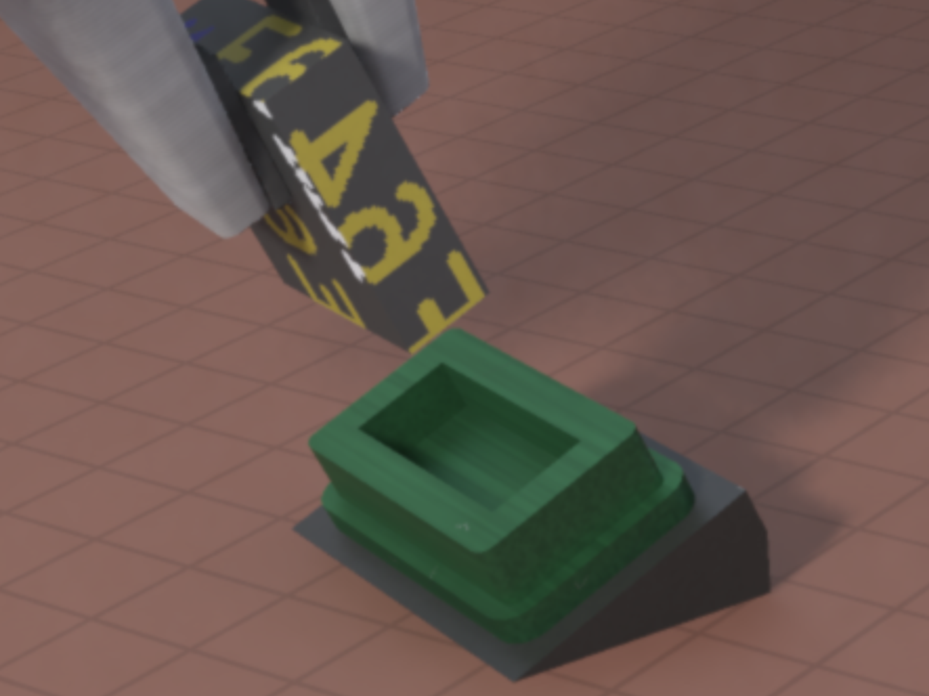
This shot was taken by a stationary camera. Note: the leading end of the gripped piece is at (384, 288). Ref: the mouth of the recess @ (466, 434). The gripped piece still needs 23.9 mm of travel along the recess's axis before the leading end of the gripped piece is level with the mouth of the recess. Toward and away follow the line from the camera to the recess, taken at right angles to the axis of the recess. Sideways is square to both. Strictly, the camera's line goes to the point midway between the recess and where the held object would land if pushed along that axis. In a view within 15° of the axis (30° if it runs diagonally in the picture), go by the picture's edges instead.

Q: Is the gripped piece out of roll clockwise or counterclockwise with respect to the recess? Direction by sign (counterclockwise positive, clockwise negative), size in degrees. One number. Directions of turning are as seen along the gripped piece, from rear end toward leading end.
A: 0
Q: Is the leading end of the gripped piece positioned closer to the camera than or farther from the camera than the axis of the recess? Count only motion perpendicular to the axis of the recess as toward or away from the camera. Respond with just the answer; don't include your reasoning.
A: Closer
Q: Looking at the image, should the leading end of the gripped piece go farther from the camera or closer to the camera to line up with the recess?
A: Farther
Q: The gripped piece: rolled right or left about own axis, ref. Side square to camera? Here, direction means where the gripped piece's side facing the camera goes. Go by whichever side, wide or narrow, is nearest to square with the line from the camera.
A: Right
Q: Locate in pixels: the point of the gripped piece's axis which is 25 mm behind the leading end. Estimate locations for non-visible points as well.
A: (259, 75)
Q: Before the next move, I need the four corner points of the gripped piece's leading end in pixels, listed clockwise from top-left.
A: (284, 283), (358, 226), (490, 292), (411, 354)
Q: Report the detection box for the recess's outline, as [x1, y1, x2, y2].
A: [357, 362, 581, 512]
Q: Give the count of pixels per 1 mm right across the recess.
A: 9.9
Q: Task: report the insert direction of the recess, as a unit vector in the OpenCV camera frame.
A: [0.37, 0.72, 0.59]
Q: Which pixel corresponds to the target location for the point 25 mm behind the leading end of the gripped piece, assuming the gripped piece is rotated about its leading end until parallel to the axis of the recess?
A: (261, 74)
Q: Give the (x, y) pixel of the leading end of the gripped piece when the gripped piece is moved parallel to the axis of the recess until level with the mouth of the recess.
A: (490, 473)
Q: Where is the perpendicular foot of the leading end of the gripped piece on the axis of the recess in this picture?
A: (361, 251)
